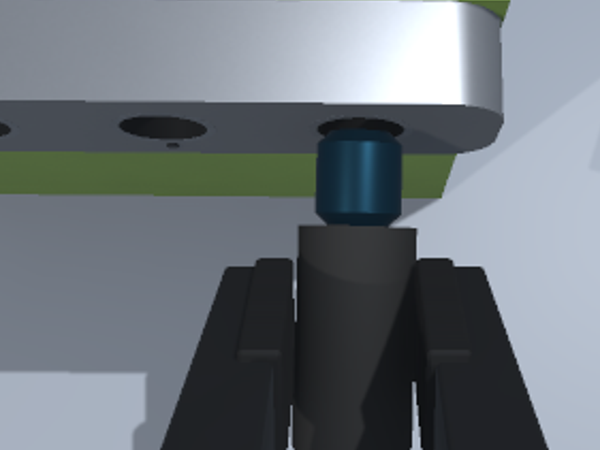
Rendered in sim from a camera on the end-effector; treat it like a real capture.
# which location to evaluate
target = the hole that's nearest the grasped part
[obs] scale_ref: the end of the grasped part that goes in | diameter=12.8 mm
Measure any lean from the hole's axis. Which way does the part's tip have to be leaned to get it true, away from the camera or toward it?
Away
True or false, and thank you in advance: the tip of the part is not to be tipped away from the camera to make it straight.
False
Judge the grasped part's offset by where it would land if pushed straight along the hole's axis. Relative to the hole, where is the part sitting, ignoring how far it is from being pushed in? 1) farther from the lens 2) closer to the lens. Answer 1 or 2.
2
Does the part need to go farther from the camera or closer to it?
Farther from the camera, by 2.0 mm.
